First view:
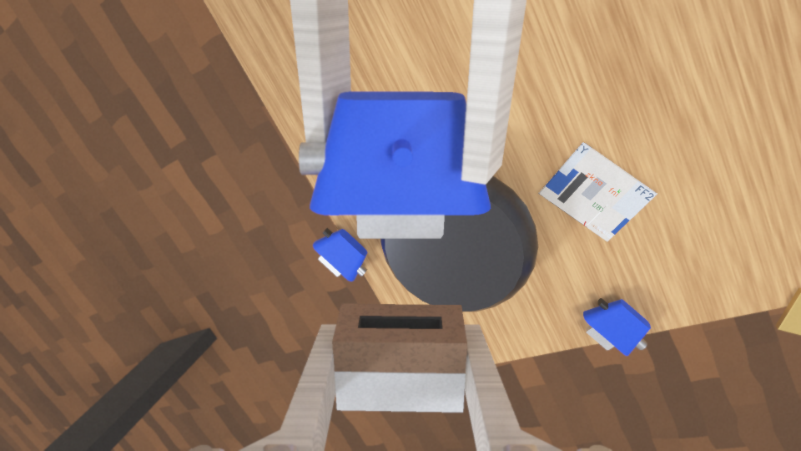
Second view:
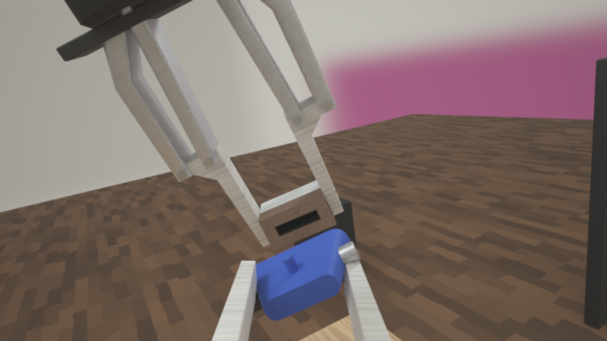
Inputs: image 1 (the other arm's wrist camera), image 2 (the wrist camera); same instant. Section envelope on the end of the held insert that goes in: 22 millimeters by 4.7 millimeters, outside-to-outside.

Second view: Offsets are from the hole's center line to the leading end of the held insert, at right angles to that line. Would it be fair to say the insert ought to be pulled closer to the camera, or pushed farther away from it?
pulled

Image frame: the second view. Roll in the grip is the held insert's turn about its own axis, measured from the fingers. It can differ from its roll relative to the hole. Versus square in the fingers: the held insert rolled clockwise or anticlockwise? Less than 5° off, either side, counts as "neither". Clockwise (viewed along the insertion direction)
anticlockwise

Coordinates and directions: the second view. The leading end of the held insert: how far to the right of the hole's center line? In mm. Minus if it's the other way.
0.4

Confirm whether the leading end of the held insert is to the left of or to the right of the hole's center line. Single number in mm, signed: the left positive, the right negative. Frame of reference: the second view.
-0.4

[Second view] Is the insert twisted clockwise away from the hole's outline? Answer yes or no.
No

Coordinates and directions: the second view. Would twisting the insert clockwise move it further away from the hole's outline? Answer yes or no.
No

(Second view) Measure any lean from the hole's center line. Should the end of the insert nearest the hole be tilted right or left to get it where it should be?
left

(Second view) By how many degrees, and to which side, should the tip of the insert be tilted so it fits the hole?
2° to the left

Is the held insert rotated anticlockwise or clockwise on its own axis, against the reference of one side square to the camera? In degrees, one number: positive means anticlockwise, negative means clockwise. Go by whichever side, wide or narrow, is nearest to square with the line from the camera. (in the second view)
26

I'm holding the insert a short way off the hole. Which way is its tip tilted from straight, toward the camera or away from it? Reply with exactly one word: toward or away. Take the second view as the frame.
away

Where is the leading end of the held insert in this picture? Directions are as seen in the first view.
[400, 234]

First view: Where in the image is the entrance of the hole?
[400, 322]

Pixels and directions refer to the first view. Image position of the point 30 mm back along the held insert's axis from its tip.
[401, 120]

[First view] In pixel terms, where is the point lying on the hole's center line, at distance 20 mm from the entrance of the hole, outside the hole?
[400, 259]

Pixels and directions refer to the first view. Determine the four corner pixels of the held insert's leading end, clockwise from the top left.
[360, 230], [439, 230], [440, 238], [359, 238]

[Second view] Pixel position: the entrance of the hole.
[297, 223]

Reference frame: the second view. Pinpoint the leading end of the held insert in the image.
[300, 250]

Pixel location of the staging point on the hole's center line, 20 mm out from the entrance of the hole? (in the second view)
[299, 241]

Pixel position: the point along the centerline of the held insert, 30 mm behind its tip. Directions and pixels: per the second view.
[301, 288]

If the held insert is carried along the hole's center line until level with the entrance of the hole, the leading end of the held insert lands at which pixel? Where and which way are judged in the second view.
[298, 225]

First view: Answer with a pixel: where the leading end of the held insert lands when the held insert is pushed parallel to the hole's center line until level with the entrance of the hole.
[400, 319]
